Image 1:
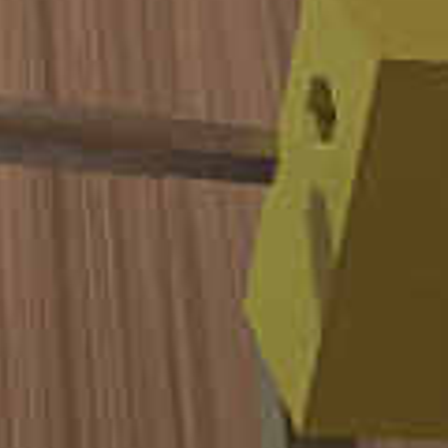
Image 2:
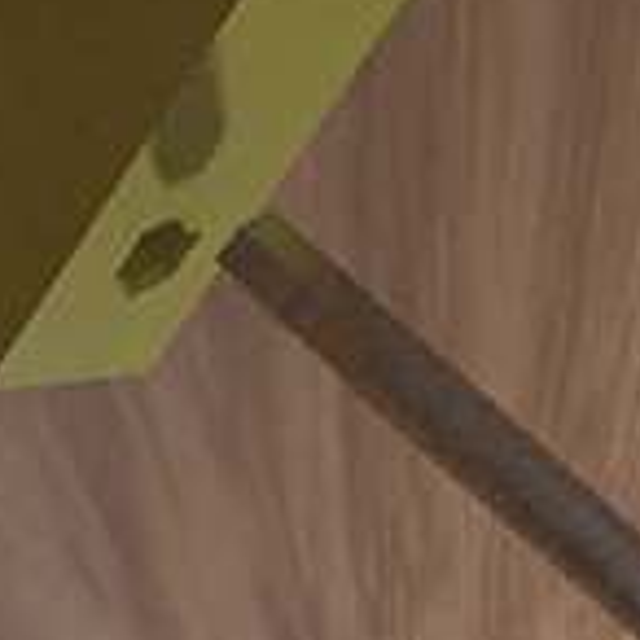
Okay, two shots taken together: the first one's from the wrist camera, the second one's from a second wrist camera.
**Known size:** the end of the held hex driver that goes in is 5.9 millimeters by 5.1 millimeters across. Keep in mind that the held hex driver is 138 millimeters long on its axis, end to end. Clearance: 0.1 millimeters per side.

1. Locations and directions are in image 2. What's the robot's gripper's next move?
Tilt the held hex driver's tail end 2.9 degrees closer to the camera, pivoting on its leading end. Move the held hex driver 4.5 mm down in the image and 1.7 mm farther from the camera. Then guide it straight in.
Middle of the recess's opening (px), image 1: [320, 113]
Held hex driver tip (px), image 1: [271, 156]
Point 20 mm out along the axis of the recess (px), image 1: [103, 102]
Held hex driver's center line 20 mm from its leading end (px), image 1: [55, 135]
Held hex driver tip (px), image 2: [245, 239]
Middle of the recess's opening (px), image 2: [157, 255]
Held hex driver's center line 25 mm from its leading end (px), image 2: [554, 511]
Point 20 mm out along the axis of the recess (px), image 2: [409, 470]
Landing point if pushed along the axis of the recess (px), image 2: [197, 198]
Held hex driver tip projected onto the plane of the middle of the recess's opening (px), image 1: [310, 158]
